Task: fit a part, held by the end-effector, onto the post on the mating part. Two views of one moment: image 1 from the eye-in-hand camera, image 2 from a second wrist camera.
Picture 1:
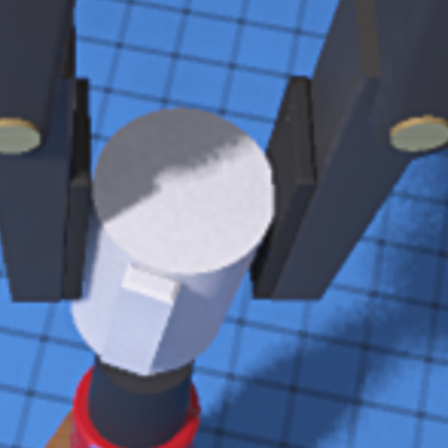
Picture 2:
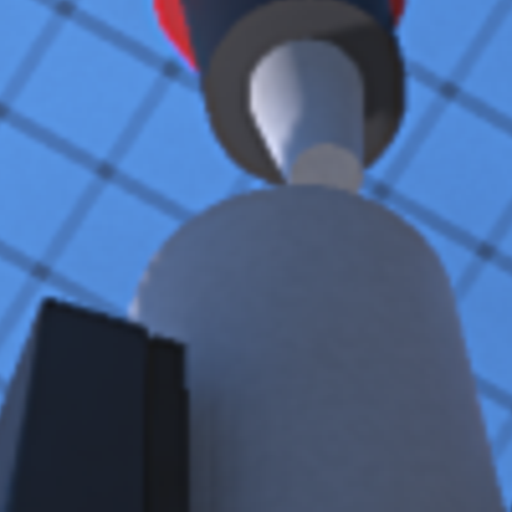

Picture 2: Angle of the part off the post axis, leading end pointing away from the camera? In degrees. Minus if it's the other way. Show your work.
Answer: If it were straight, the part would be seen about 30° from end-on
It's seen about 38° from end-on
Its rear end leans 38 - 30 = 8° away from the camera, so its leading end points towards the camera
So: -8
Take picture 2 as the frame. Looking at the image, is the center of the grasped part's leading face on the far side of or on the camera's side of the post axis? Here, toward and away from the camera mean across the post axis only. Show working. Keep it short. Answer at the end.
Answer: Picture 2: leading end at (292, 323), post at (326, 178)
Picture 1: leading end at (147, 300), post at (153, 308)
Let g be the gap along the axis, d the offset away from picture 2's camera, and s the offset to the right in picture 2
s ≈ -3.4 mm
In picture 2 it looks 6.7 mm out along the axis: 0.46 g + 0.89 d + 0.02 s = 6.7
In picture 1 it looks 0.8 mm out along the axis: 0.49 g - 0.66 d + 0.56 s = 0.8
Solving: g = 9.3 mm, d = 2.8 mm
So: far side
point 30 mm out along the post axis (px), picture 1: (176, 165)
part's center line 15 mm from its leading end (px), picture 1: (165, 247)
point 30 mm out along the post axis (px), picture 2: (399, 498)
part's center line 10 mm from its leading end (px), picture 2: (311, 456)
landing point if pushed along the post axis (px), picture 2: (276, 236)
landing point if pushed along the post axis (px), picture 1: (141, 338)
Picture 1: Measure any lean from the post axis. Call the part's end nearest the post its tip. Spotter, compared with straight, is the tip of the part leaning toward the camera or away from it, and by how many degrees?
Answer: Away from the camera, 7°
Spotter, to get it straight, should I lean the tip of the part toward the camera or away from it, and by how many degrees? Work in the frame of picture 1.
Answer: Toward the camera, 7°
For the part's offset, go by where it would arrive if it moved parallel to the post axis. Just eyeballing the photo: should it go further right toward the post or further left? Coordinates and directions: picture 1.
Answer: It should go further right.
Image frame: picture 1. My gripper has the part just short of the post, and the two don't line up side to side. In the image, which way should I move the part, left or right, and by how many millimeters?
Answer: Right, 0.8 mm
